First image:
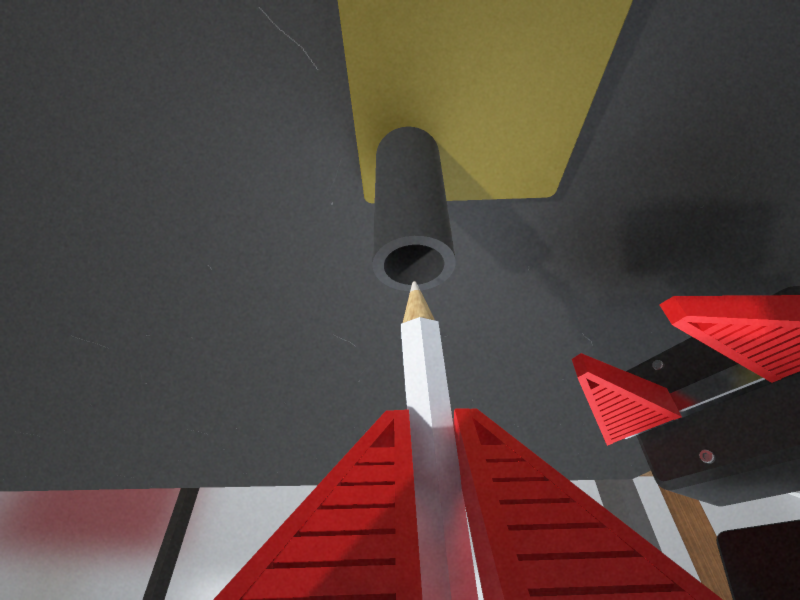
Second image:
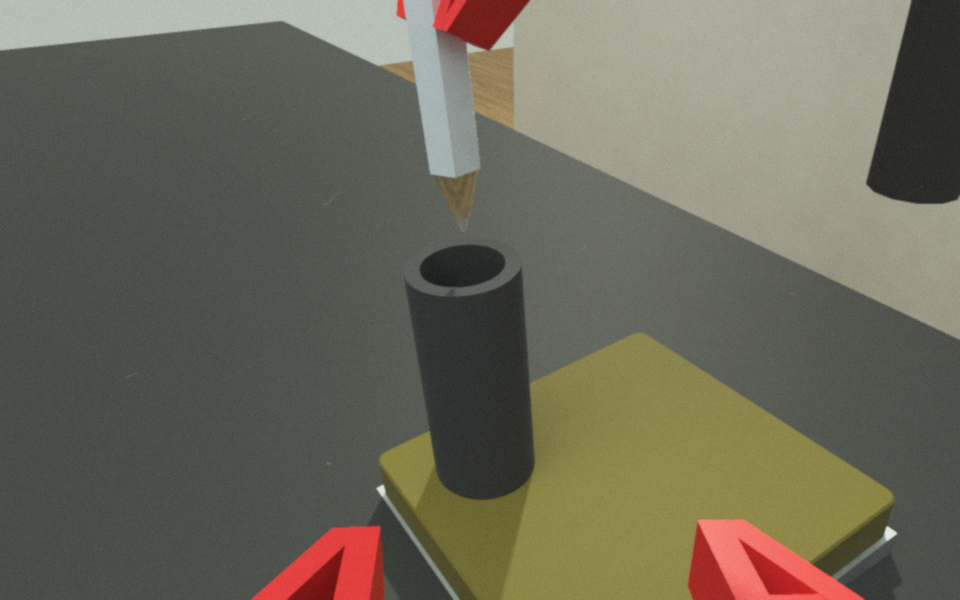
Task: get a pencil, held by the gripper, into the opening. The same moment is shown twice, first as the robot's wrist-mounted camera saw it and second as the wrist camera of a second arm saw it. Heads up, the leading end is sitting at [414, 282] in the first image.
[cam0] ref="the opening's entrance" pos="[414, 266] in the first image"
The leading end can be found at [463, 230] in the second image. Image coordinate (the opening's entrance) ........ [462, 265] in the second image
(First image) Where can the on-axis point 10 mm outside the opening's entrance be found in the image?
[415, 293]
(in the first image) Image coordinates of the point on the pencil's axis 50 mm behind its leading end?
[436, 483]
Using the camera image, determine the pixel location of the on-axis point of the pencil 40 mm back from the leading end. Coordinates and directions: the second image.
[436, 26]
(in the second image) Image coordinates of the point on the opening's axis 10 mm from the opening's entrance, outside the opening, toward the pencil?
[457, 221]
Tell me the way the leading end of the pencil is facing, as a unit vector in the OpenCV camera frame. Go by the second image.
[0.10, 0.81, 0.58]
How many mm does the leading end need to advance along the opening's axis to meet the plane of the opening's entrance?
7.3 mm
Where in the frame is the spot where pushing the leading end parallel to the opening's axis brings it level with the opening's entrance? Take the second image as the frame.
[467, 262]
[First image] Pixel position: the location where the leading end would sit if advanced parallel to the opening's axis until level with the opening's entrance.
[413, 263]
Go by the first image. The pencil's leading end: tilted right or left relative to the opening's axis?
left
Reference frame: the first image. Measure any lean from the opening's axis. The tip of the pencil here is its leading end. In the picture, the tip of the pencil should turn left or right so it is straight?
right
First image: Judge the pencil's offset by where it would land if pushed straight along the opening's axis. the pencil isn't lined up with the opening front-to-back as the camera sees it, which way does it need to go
back, away from the camera
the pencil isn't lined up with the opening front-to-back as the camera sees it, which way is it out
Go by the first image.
forward, toward the camera
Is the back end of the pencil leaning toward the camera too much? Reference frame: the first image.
No
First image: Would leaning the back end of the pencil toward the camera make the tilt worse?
No
